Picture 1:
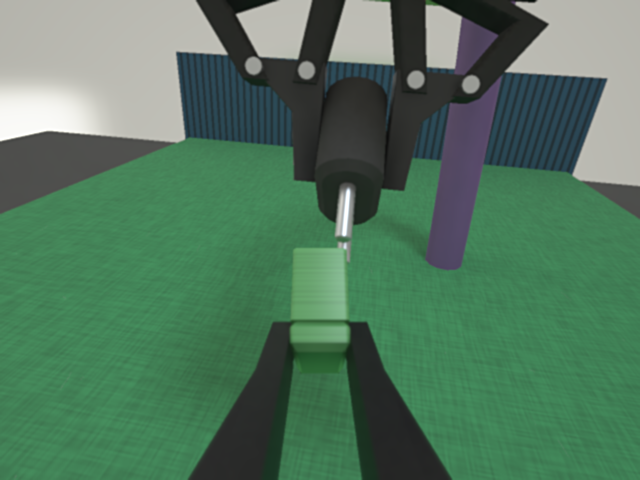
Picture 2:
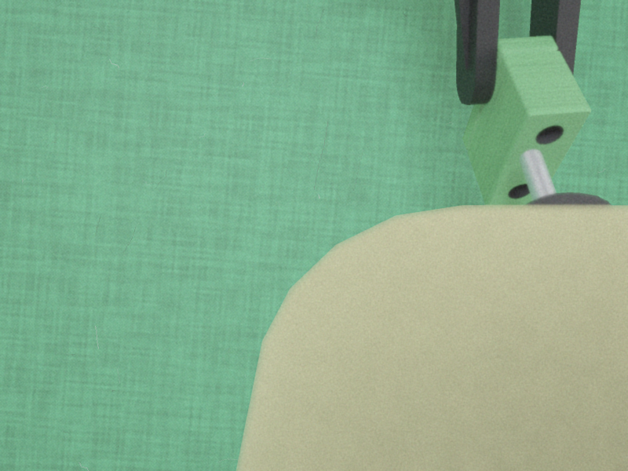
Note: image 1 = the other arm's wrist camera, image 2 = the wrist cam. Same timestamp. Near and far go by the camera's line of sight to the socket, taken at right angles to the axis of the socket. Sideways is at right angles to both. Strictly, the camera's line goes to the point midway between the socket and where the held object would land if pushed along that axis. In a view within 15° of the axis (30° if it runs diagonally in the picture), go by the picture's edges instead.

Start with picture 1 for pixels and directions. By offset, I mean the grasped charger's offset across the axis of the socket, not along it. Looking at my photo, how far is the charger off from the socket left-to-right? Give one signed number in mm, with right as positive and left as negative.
+7 mm

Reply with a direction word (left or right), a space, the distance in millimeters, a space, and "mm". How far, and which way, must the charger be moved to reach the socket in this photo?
left 7 mm

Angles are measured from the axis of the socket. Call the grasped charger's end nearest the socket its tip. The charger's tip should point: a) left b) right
b

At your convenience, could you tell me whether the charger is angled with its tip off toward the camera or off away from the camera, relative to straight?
Away
